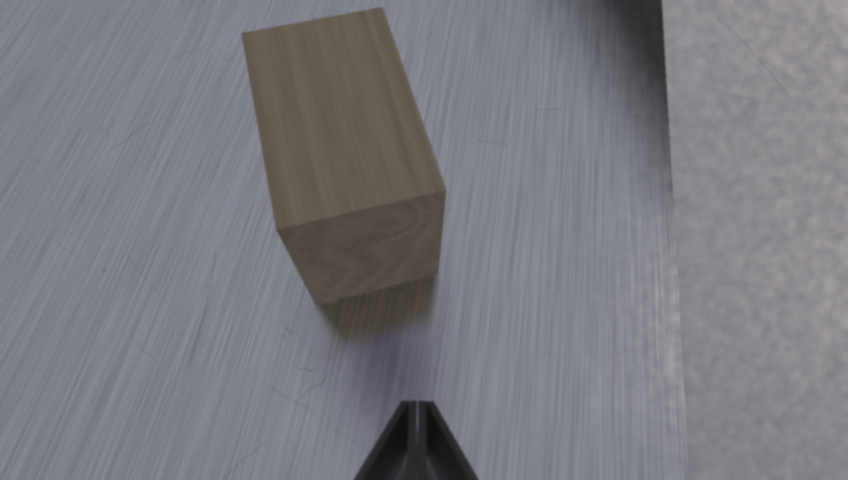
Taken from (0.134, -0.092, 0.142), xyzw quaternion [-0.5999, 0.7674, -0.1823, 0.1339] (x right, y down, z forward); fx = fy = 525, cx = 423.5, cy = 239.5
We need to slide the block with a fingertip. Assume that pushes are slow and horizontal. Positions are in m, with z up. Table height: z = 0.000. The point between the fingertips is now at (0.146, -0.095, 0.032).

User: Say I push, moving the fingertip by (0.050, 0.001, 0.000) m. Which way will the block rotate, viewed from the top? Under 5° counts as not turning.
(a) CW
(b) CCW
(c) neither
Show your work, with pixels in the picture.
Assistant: The push goes from (417, 425) to (362, 213).
In the picture, it goes mostly up.
The center of mass is at (347, 163). Projected to the push's height, it's at (343, 144).
The push's line passes through the center of mass.
Pushing up, through the center of mass, slides it with almost no turn.
Answer: c
